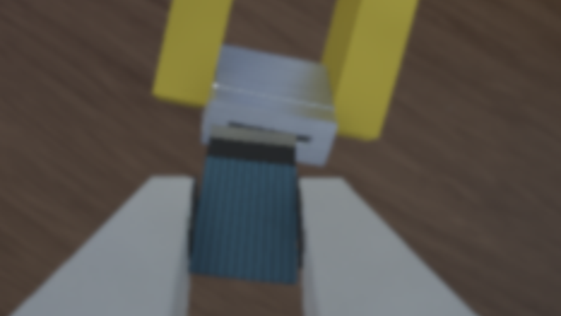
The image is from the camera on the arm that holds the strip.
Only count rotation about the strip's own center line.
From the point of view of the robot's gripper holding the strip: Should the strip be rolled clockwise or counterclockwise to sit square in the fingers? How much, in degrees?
counterclockwise, 6 degrees
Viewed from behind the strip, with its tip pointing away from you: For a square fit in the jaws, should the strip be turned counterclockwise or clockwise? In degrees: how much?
counterclockwise, 6 degrees
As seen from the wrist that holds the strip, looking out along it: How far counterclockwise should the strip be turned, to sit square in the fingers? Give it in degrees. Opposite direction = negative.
6
